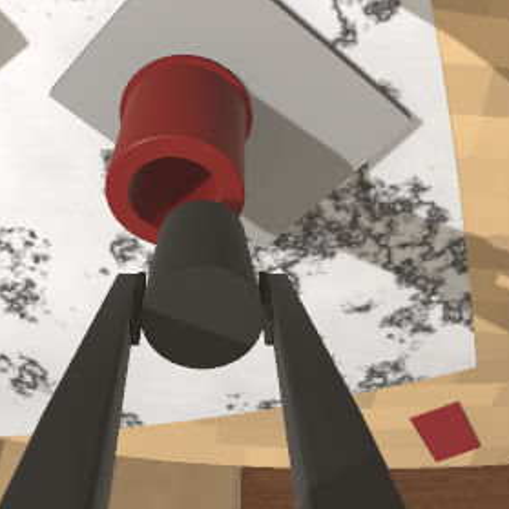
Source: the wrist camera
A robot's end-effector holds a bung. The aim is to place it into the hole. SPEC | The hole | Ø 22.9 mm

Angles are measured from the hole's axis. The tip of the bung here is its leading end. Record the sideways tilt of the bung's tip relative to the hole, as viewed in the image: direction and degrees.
Left, 2°

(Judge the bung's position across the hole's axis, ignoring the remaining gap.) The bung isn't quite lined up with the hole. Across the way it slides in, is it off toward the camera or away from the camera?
away

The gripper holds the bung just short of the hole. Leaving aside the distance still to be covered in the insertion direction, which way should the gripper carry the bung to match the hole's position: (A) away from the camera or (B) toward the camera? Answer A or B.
B

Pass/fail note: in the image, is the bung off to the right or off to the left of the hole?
Off to the right

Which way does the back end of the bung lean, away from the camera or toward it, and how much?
Toward the camera, 15 degrees.
